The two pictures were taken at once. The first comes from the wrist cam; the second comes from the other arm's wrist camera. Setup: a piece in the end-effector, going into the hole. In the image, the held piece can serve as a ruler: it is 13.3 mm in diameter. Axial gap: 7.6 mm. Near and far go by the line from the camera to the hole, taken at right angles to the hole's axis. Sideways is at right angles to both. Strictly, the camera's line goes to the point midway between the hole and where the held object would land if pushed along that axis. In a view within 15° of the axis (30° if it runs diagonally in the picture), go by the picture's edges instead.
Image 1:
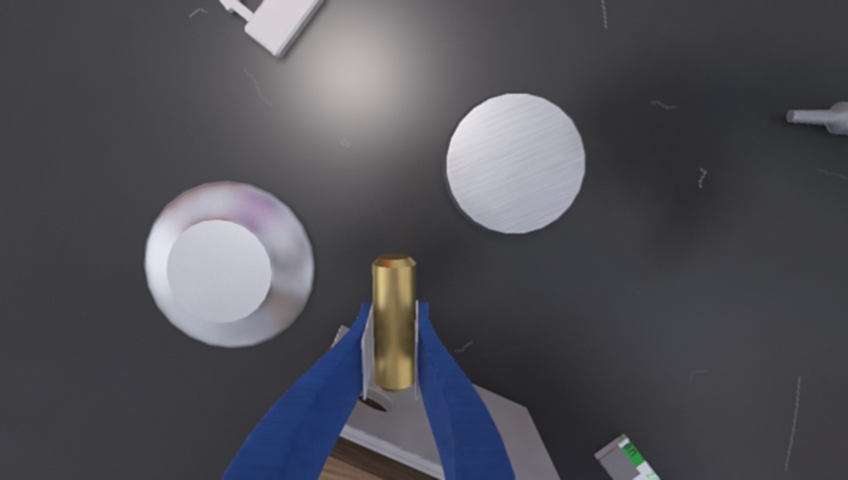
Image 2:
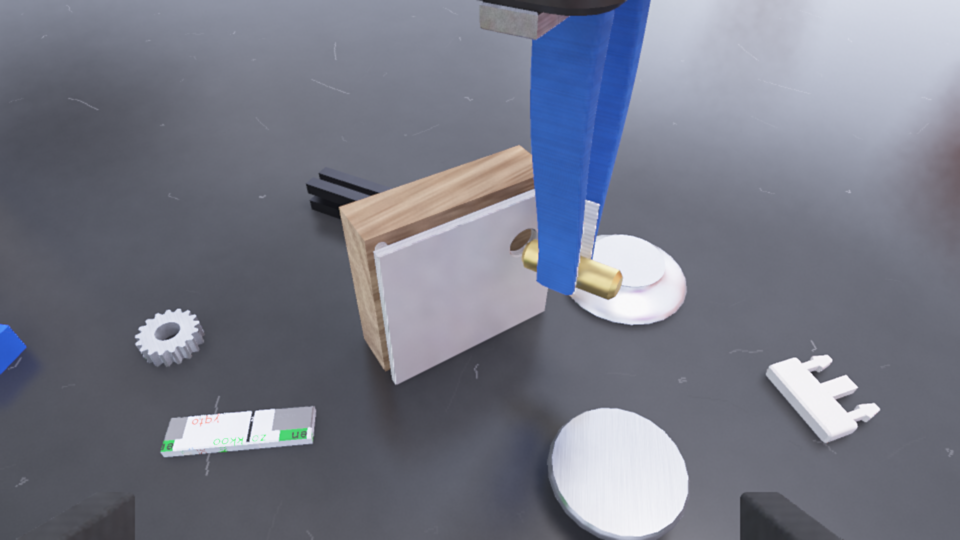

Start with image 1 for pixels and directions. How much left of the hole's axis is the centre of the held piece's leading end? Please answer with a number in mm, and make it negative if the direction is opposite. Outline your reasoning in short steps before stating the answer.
Tip at [395, 385], hole at [373, 397]
Gap along the axis ≈ 7.6 mm
Pushed straight in, it lands at [385, 406]
Its miss has a component of 14.1 px right
Scale that way ≈ 3.1 px/mm
Offset = 14.1 / 3.1 = 4.5 mm
Answer: -4.5

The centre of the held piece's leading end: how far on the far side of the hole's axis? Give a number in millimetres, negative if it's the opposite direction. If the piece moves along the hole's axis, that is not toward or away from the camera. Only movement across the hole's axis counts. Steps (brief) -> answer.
Image 1: tip at [395, 385], hole at [373, 397]
Image 2: tip at [526, 252], hole at [523, 243]
Let g be the gap along the axis, d the offset away from image 1's camera, and s the offset to the right in image 1
s ≈ 4.5 mm
In image 1 it looks 6.2 mm out along the axis: 0.92 g + 0.38 d = 6.2
In image 2 it looks 2.0 mm across the axis (down is positive): 0.69 d + 0.73 s = 2.0
Solving: g = 7.5 mm, d = -1.9 mm
Answer: -1.9

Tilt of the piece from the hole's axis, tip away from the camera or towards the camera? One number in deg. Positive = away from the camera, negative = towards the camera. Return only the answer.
7

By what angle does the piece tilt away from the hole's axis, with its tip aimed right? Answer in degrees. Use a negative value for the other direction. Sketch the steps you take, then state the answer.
Tip at [395, 385]
30 mm back along its center line: [394, 295]
If it were straight, that would be at [435, 302]
The difference has a component of 40.2 px left
At about 3.22 px/mm, that's 40.2 / 3.22 = 12.5 mm
Its back end leans asin(12.5 / 30) = 25° that way, so its tip points right
Answer: 25

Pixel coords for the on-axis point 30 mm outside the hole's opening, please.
[413, 316]

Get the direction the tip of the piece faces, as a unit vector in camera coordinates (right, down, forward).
[0.00, 0.98, 0.19]

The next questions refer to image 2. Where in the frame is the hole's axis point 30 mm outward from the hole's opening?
[566, 284]

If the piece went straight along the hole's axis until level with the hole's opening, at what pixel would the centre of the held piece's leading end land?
[516, 242]
